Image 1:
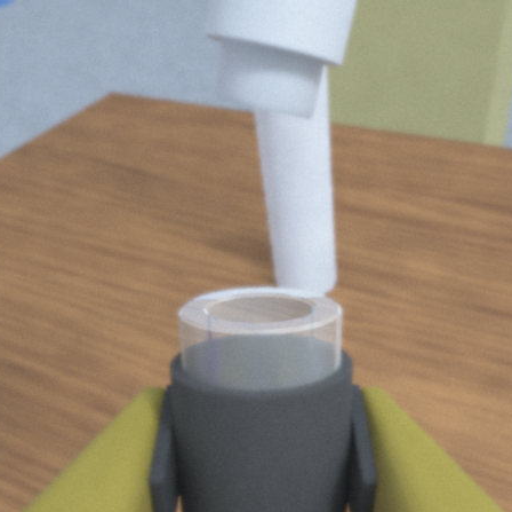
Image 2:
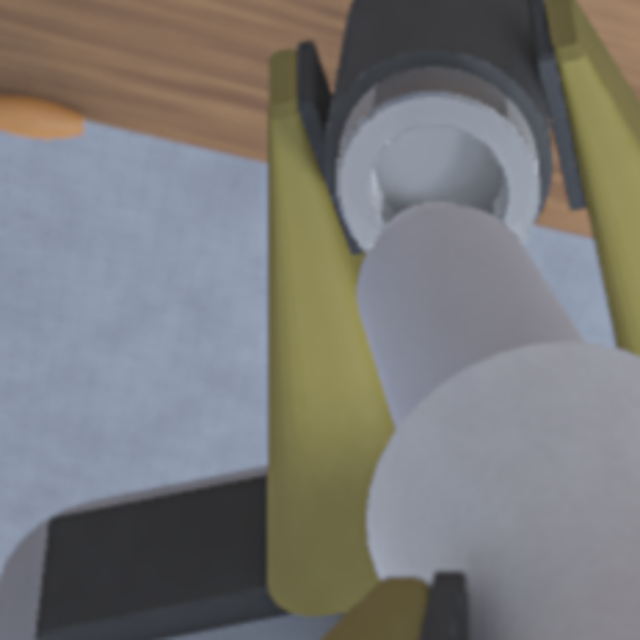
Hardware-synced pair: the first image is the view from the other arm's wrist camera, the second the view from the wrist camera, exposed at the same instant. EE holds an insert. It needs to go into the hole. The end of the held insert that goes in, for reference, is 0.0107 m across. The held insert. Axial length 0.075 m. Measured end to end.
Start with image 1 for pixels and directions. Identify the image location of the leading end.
(263, 109)
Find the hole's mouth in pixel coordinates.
(260, 306)
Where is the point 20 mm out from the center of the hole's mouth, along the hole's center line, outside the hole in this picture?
(256, 114)
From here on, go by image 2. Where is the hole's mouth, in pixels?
(438, 193)
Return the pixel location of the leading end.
(434, 263)
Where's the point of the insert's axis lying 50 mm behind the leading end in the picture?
(598, 613)
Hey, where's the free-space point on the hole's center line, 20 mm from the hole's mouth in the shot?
(434, 294)
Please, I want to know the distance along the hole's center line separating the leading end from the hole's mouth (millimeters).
20.4 mm
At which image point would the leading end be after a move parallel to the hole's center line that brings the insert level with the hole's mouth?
(438, 162)
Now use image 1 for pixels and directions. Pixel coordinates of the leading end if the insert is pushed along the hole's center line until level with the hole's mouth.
(266, 299)
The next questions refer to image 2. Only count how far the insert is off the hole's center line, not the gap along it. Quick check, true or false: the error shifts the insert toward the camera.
True
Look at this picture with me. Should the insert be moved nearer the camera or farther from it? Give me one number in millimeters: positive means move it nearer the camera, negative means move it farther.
-2.9 mm
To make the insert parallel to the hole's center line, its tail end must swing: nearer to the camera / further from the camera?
Further
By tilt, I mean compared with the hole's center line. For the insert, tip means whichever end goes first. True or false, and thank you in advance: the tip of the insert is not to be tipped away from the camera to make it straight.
True
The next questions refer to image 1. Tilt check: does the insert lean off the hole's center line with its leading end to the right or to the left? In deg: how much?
Left, 12°
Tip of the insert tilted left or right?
Left
